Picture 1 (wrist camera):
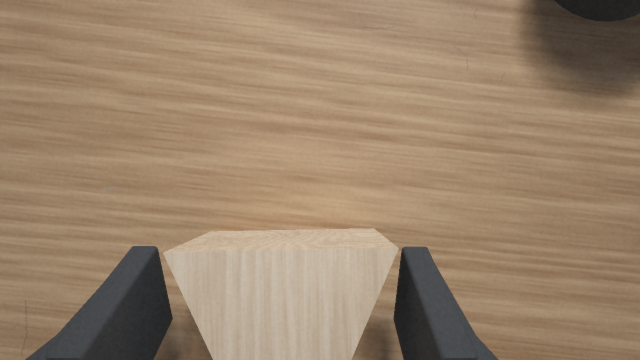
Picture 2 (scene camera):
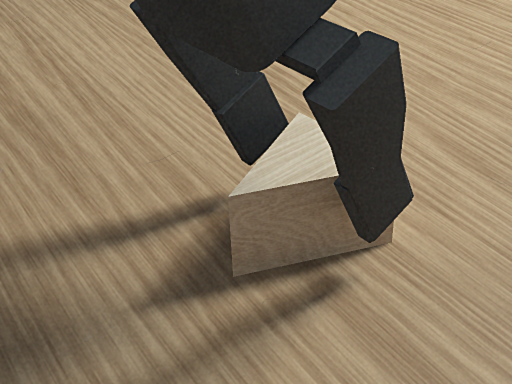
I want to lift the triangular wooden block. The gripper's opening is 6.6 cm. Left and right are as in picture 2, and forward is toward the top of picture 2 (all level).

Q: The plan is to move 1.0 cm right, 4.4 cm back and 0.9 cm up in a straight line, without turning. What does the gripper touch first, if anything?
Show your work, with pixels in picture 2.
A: Path of the gripper's tip: (321, 177) to (358, 222)
Height above the table: 2.4 cm to 3.4 cm
After 0.9 cm, a finger hits the triangular wooden block at (294, 133).
Answer: The triangular wooden block
